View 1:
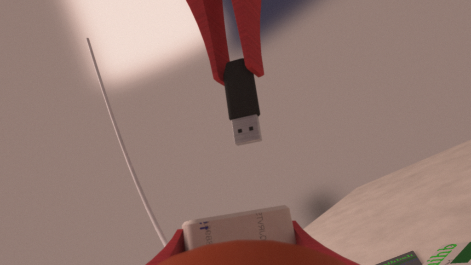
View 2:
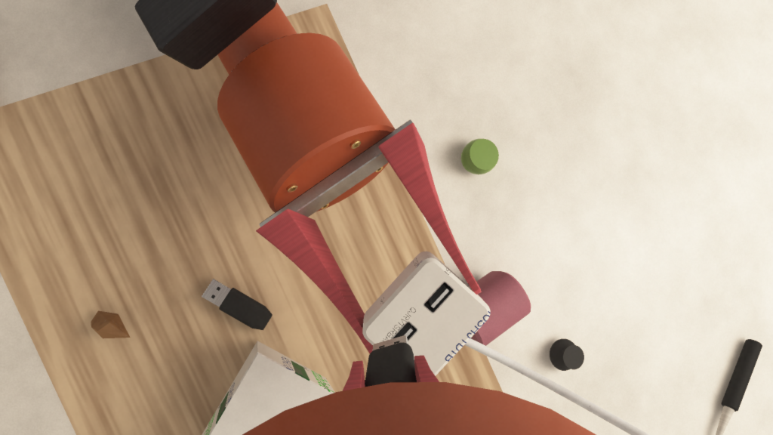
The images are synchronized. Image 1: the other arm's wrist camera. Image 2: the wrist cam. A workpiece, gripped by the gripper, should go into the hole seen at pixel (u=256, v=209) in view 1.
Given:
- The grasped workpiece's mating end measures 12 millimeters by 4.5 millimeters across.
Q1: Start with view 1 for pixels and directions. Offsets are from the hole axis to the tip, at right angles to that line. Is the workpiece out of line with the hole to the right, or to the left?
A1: right

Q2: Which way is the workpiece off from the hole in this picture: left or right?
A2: right

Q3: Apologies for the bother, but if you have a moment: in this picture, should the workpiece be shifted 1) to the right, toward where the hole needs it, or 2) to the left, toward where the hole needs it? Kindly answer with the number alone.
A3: 2

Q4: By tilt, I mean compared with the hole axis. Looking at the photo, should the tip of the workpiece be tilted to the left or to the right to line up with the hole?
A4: To the right.

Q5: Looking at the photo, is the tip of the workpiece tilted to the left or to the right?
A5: To the left.

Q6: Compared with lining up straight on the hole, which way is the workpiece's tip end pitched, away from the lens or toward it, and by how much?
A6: Away from the lens, 2°

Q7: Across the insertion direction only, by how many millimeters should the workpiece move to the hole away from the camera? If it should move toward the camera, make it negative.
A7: +8.3 mm
